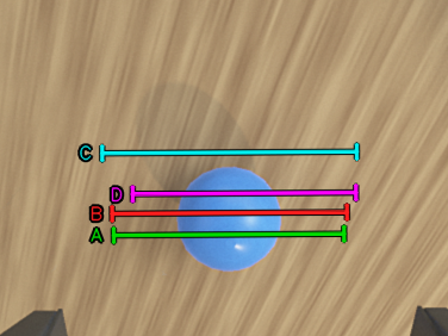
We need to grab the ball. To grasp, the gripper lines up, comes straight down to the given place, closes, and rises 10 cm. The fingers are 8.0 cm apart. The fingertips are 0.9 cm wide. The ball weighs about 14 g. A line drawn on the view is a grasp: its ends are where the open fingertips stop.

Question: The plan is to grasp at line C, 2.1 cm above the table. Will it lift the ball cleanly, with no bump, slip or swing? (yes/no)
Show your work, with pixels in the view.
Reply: Open fingertips: [102, 153] and [356, 151]
Way in: clear.
Between the pads: nothing. They close 0.3 cm to the side of it.
Answer: no
